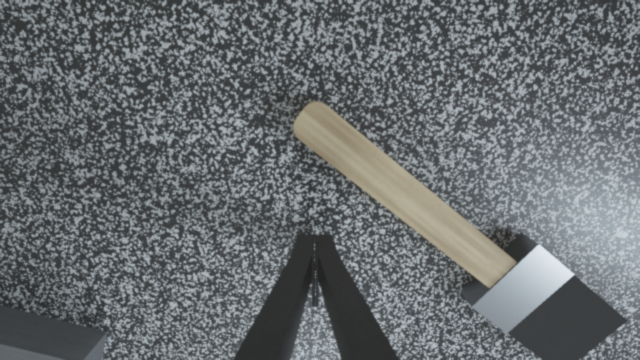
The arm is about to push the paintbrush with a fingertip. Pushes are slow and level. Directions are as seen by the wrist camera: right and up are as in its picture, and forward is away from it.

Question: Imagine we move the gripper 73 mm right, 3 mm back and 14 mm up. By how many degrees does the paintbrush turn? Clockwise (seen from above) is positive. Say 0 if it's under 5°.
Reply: 19
